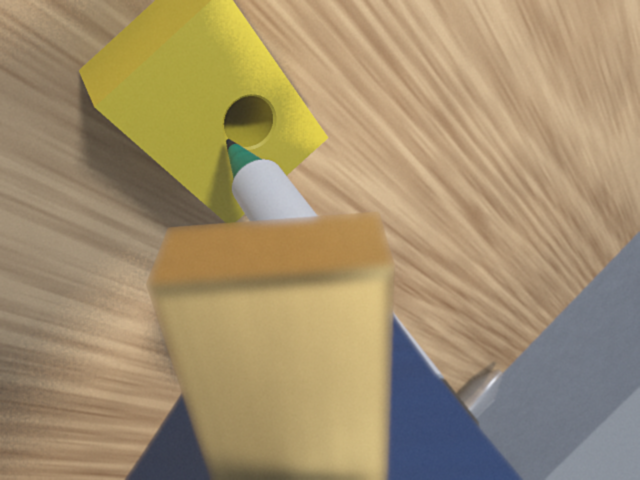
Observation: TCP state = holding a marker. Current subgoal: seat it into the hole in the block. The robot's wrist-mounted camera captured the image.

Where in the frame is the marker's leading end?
(228, 140)

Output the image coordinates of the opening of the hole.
(250, 123)

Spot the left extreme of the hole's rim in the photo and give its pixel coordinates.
(224, 128)

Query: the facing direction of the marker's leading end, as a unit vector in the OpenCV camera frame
[-0.47, -0.62, 0.63]

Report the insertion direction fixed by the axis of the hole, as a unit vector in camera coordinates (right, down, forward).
[-0.47, -0.53, 0.70]

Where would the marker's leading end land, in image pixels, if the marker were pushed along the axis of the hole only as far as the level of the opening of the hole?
(224, 136)

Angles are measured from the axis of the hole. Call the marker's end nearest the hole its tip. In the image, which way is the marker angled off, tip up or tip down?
Tip up

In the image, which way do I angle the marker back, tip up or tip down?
Tip down

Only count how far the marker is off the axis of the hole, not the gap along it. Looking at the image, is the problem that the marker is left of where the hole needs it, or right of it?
It's left of it.

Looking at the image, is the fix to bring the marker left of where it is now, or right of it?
The fix is to bring it right.

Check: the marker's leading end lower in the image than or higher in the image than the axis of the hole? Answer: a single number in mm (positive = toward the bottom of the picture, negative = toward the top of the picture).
+2.7
